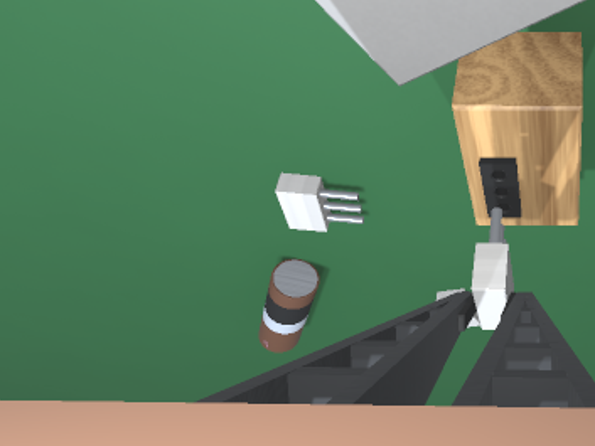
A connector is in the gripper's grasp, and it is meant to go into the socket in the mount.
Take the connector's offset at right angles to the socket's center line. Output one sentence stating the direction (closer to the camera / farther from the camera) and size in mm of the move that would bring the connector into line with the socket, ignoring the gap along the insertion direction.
Move it 5 mm closer to the camera.

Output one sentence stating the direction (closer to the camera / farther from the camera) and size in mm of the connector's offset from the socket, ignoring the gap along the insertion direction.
The connector is 5 mm farther from the camera.

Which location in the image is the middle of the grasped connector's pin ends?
(499, 226)

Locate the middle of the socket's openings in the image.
(501, 192)

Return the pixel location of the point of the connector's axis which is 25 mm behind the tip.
(493, 297)

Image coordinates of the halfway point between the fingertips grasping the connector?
(495, 299)

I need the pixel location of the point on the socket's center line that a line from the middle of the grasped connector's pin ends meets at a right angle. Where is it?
(499, 217)

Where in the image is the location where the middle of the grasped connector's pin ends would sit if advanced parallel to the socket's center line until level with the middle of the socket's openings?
(501, 202)
